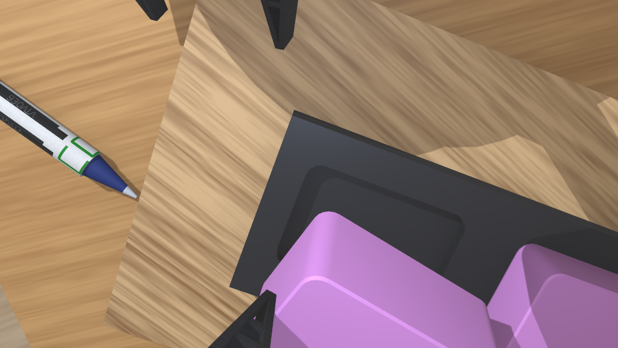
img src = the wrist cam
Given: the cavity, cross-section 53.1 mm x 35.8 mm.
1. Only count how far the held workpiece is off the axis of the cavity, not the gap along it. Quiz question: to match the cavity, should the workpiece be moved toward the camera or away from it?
Toward it
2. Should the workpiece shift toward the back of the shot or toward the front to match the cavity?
Toward the front
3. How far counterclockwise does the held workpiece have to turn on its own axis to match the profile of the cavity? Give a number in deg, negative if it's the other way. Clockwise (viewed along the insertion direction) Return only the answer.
12
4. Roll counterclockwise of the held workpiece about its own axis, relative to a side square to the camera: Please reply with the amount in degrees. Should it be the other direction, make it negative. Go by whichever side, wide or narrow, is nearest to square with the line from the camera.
-34
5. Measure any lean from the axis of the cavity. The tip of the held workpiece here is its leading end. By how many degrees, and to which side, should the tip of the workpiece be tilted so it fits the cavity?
9° to the left
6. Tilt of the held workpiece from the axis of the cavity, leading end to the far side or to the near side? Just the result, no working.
near side
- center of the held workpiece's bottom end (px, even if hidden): (371, 298)
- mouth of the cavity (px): (369, 240)
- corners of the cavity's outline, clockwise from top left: (311, 160), (470, 219), (422, 313), (272, 260)
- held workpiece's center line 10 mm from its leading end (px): (370, 326)
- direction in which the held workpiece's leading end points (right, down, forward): [0.14, -0.47, 0.87]
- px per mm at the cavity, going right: 3.2
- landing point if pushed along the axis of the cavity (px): (363, 255)
